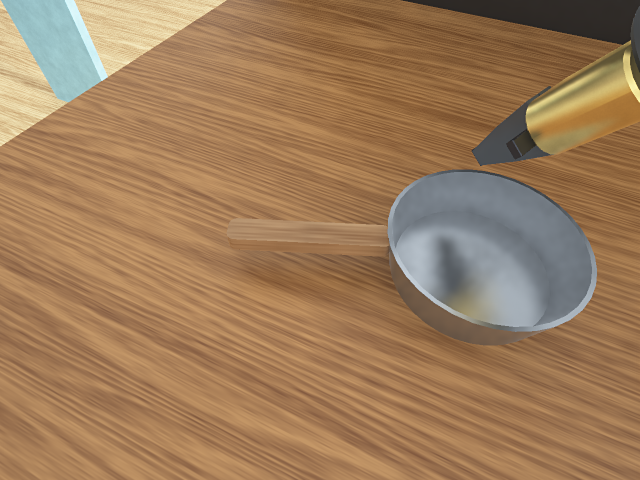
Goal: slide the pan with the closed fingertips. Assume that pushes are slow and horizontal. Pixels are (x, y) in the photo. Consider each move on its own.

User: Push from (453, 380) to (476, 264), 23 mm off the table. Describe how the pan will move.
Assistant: It slides, and turns counterclockwise by about 10° (seen from above).

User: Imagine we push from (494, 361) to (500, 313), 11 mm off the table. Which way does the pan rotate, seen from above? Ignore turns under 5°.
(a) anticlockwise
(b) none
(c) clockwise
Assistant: a

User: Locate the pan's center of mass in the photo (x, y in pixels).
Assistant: (464, 259)

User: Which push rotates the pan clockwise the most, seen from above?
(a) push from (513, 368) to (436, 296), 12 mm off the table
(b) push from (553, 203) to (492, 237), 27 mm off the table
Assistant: (a)

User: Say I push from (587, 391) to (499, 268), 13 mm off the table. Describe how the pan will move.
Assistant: It slides, and turns counterclockwise by about 15° (seen from above).
